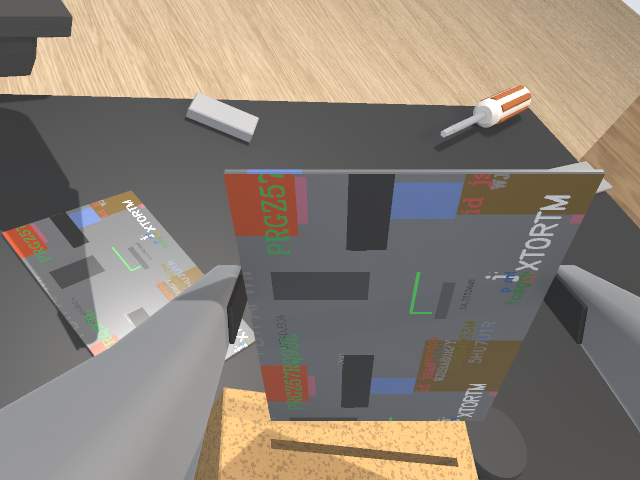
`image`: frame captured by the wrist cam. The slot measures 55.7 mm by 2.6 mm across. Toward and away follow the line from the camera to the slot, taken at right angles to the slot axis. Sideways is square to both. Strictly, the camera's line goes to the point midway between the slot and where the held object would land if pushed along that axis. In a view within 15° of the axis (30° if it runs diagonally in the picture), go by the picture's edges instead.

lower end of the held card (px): (377, 419)
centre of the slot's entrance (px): (369, 453)
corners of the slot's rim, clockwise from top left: (270, 438), (456, 458), (458, 467), (270, 448)
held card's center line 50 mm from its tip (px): (393, 311)
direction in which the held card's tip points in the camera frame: [0.00, 0.64, 0.76]
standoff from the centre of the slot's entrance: 13.0 mm
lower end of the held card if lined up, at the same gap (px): (391, 433)
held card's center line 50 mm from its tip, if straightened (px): (488, 311)
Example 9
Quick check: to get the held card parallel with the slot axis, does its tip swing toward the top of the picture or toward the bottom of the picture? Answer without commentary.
up
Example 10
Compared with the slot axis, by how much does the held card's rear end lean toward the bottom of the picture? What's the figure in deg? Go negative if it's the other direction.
-14
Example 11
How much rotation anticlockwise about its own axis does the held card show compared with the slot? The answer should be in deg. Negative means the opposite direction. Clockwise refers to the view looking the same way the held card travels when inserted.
-4
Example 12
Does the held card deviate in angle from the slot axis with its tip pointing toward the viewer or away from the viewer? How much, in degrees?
away, 19 degrees
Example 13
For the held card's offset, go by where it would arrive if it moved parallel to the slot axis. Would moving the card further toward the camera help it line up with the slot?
No
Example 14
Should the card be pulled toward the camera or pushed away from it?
pushed
